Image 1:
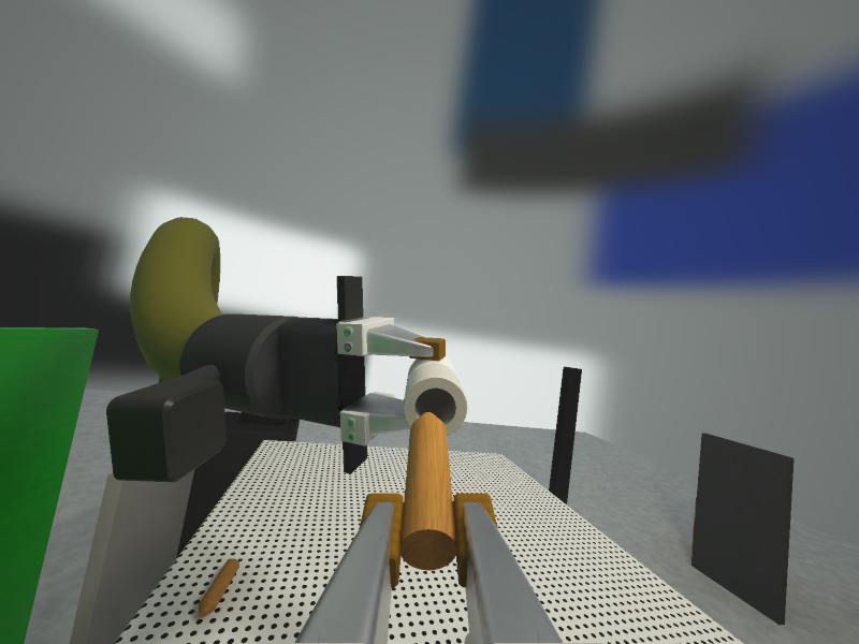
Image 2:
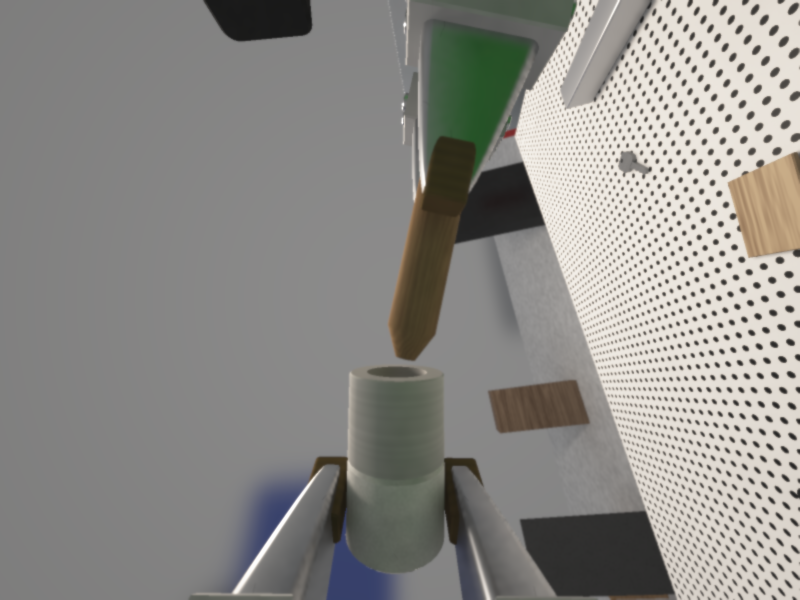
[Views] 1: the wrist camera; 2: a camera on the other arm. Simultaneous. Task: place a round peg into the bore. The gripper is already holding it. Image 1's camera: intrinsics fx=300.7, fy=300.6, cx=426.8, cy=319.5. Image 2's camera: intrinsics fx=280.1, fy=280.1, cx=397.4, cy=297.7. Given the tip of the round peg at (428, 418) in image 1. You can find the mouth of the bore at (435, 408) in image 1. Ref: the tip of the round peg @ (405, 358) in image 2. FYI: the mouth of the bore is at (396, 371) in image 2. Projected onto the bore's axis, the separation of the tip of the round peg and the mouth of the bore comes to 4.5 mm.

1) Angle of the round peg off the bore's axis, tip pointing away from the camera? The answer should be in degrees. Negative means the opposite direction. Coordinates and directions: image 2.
1.0
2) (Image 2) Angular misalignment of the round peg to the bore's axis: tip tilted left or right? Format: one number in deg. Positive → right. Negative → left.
-11.7
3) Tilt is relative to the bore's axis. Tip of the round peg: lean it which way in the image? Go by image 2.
Right
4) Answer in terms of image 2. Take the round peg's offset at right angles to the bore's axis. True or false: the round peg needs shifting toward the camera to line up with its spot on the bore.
False
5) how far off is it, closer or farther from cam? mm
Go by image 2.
closer, 3.2 mm
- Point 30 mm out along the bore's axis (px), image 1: (439, 443)
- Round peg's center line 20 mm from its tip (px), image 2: (419, 292)
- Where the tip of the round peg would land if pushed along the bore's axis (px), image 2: (405, 373)
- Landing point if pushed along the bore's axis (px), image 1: (428, 413)
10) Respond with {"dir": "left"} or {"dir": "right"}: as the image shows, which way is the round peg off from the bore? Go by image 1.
{"dir": "left"}
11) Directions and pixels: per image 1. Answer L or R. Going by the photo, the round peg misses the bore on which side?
L
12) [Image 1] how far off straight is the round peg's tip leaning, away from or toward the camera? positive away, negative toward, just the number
-11.5°
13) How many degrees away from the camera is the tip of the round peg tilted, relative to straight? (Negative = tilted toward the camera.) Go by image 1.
-11.5°
